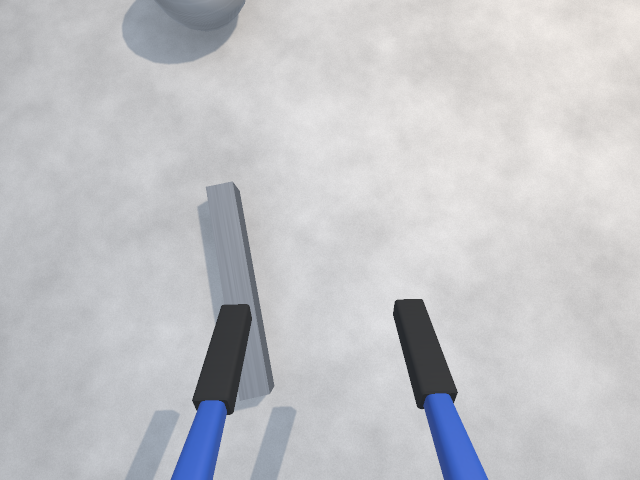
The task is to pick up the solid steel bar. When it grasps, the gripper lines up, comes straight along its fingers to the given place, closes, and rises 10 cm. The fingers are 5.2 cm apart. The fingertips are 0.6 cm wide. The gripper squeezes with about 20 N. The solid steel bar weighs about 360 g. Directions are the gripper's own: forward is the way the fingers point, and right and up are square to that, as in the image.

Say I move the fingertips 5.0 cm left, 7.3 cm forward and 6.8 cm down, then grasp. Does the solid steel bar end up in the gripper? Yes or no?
Yes
